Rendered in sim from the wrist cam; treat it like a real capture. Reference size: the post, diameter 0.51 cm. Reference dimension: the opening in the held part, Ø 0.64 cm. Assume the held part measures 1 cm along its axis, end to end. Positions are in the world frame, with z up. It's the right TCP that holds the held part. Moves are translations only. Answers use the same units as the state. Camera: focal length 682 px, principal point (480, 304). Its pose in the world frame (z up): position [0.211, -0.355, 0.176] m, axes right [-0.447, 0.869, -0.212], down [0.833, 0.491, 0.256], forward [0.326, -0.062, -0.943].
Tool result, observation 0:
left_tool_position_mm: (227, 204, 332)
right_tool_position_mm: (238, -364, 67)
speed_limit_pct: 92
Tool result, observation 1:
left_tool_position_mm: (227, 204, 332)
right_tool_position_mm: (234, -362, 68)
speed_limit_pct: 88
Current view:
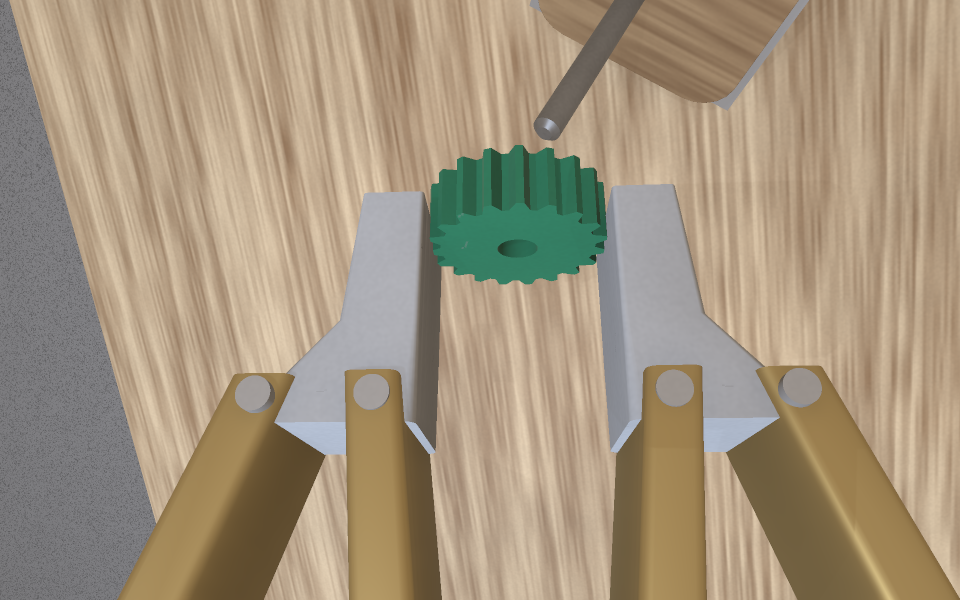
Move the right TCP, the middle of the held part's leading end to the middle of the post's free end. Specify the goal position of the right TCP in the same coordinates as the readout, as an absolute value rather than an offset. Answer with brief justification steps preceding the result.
Now at (234, -362, 68)
Move by (-10, -2, -12)
x: 234 - 10 = 224
y: -362 - 2 = -364
z: 68 - 12 = 56
Answer: (224, -364, 56)
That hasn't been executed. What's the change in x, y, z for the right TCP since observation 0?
(-4, 2, 1)
